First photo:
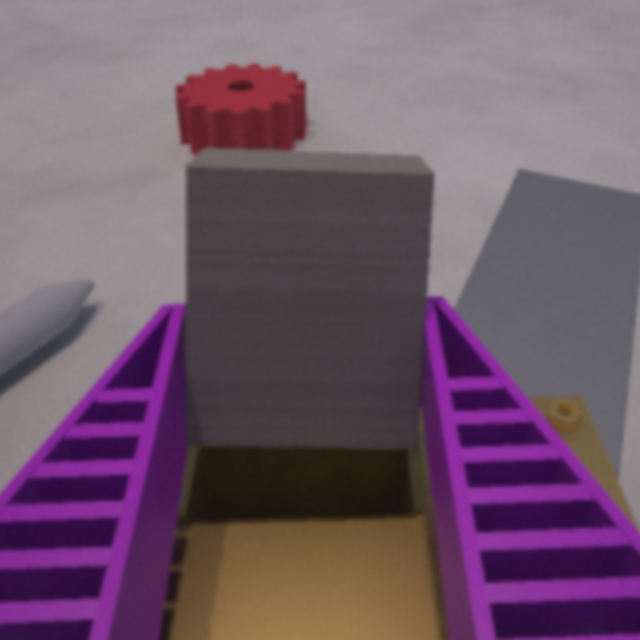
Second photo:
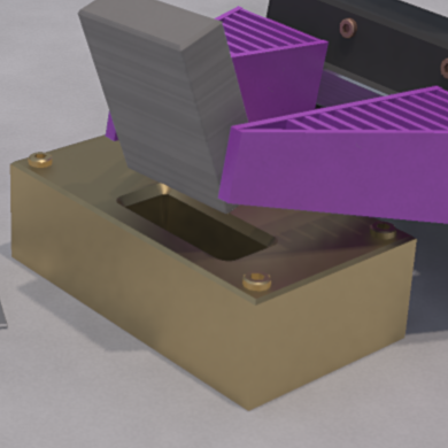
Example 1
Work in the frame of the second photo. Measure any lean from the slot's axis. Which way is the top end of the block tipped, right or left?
It's tipped left.
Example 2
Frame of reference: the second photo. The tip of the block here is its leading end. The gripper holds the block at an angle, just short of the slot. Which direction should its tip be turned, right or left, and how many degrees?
Left, 16 degrees
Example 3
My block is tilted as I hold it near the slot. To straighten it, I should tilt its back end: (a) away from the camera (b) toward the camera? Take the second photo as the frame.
a
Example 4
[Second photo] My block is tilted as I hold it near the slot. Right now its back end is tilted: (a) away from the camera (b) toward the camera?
b
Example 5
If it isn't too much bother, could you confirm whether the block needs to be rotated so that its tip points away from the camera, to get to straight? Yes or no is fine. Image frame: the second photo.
No
